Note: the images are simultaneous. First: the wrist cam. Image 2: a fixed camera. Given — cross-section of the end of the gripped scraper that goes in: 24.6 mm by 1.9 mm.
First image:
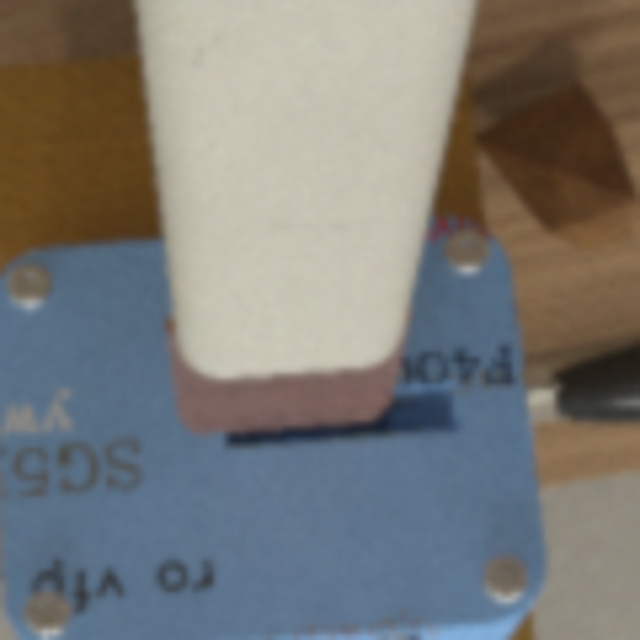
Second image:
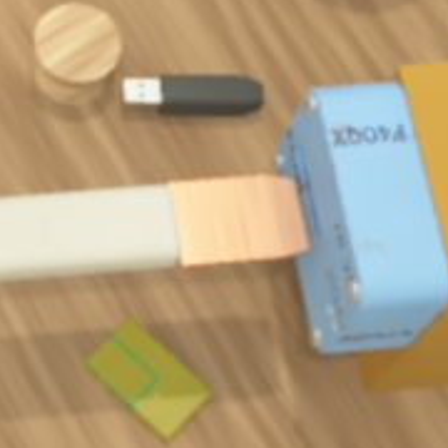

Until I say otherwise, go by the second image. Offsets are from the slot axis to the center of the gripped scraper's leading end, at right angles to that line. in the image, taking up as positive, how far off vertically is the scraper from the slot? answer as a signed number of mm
-6.2 mm
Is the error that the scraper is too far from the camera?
No
